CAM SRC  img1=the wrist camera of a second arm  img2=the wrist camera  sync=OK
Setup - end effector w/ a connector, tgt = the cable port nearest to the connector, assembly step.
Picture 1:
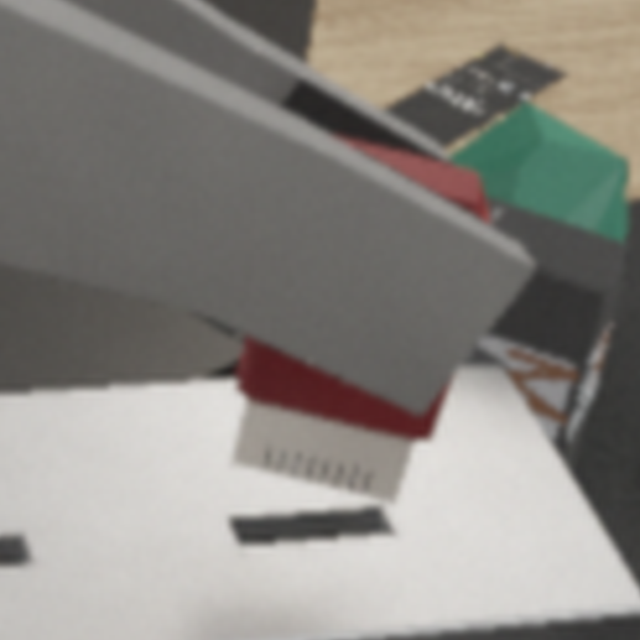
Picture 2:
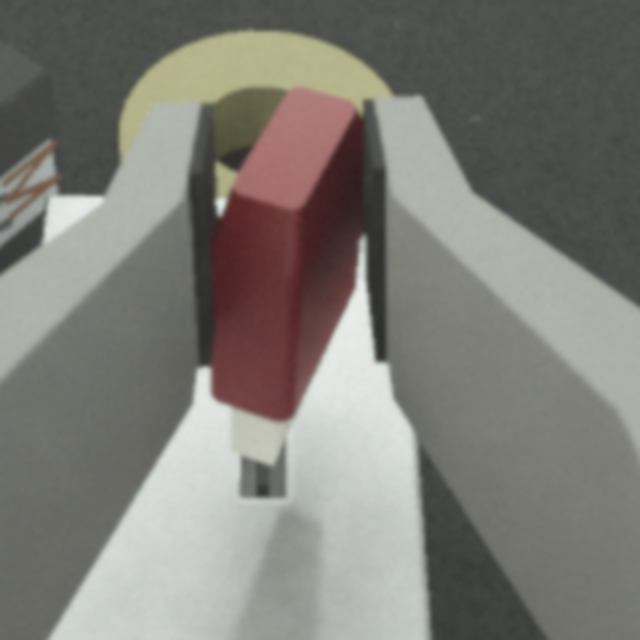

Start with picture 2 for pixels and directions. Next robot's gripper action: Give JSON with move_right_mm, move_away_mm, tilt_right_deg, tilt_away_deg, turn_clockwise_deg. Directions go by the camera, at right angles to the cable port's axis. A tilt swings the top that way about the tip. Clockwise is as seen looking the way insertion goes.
{"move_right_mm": -2.2, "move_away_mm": 1.8, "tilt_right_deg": 0, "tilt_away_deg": -5, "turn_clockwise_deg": -22}
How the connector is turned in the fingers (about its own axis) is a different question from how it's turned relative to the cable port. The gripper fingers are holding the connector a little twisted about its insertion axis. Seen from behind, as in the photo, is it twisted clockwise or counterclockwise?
Clockwise
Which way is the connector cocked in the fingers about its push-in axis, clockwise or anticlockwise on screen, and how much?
clockwise, 22.1°
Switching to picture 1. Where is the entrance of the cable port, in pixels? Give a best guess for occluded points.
(311, 526)
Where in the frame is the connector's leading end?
(314, 472)
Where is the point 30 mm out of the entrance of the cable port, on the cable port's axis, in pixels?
(351, 317)
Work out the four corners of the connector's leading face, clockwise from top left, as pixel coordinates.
(234, 440), (397, 479), (395, 505), (229, 465)
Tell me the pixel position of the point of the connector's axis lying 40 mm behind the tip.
(400, 173)
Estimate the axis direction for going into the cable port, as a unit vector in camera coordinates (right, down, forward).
[-0.04, 0.74, 0.67]
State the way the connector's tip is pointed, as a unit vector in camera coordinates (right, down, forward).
[-0.12, 0.74, 0.66]
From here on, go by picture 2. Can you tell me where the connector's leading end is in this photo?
(282, 396)
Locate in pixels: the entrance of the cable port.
(263, 425)
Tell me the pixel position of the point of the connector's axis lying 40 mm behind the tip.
(295, 149)
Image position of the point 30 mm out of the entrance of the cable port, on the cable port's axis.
(268, 281)
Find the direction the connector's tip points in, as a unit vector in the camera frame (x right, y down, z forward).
[-0.05, 0.69, 0.73]
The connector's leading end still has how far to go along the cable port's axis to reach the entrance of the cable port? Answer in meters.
0.0099 m
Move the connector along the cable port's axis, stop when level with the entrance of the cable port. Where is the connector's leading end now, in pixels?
(280, 439)
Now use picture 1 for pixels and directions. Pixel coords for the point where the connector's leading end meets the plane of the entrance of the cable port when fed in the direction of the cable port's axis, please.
(301, 538)
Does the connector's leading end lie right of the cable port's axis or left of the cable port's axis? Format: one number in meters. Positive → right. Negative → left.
-0.0009
